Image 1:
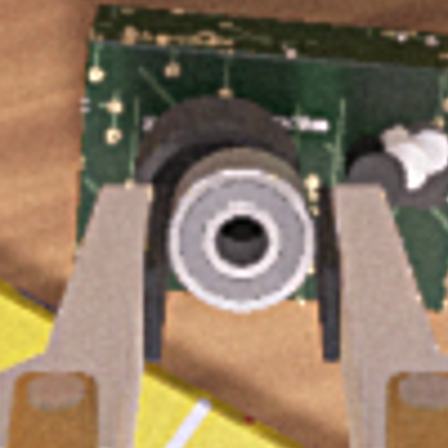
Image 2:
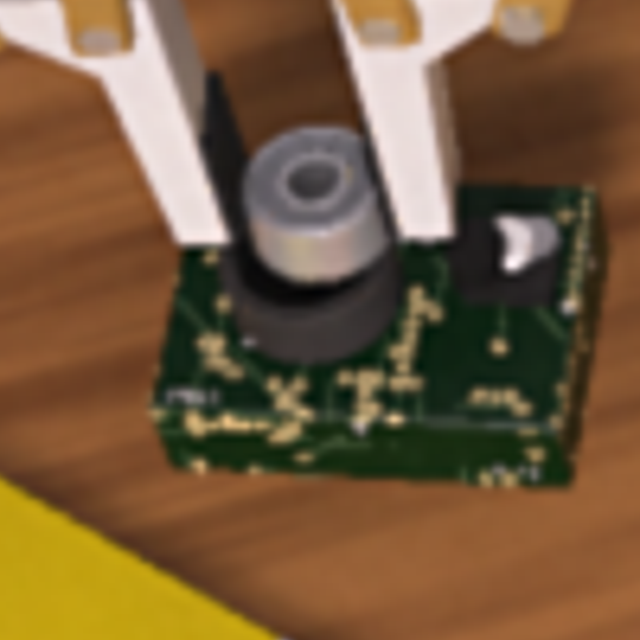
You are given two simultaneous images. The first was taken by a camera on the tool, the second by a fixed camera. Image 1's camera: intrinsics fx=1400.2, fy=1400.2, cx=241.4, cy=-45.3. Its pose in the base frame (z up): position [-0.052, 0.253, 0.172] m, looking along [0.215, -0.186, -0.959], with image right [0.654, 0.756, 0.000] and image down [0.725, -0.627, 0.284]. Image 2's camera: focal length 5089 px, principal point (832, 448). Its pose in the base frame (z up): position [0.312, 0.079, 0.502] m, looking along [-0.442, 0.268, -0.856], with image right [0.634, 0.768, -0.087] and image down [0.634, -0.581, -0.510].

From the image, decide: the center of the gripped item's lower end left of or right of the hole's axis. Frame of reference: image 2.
Right
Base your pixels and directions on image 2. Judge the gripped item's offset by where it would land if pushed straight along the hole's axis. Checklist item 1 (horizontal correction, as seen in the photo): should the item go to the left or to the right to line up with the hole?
Left
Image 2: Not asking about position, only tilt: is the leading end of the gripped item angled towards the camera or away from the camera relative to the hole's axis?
Towards
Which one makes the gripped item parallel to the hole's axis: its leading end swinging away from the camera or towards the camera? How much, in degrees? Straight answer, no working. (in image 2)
Away, 6 degrees
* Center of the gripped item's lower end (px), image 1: (241, 216)
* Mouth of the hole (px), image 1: (216, 205)
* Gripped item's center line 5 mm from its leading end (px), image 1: (241, 232)
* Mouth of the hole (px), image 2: (303, 246)
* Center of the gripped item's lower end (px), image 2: (324, 224)
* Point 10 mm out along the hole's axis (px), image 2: (288, 198)
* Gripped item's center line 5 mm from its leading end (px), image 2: (317, 195)
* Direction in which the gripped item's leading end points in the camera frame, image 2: [0.08, 0.61, 0.79]
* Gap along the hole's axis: 3.8 mm
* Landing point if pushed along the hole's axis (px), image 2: (330, 242)
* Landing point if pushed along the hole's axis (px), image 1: (241, 201)
